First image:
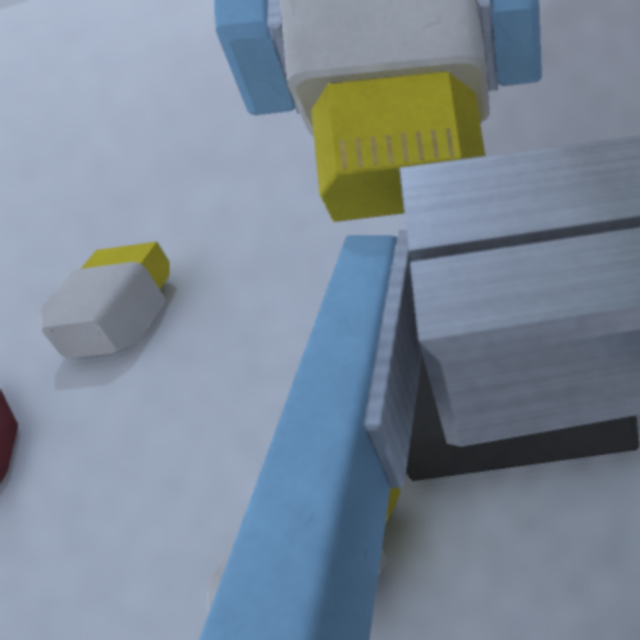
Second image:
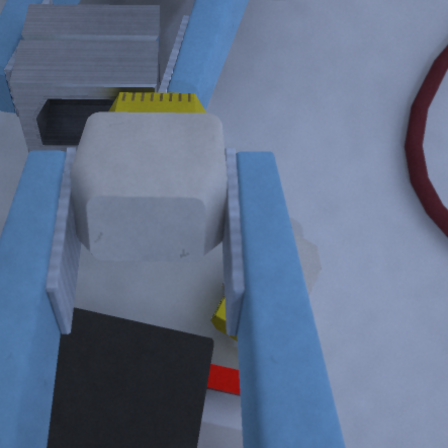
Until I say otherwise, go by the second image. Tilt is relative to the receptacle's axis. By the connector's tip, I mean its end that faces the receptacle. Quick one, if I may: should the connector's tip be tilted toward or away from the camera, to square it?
Toward
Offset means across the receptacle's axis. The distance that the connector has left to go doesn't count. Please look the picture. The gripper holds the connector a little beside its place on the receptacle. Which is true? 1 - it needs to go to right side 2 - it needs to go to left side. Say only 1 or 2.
2
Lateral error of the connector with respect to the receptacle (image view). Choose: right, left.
Right
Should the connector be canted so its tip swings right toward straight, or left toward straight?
Left
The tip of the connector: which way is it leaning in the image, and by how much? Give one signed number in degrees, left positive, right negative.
-3°
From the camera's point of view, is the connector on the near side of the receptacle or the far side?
The near side.
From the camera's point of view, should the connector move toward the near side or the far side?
Toward the far side.
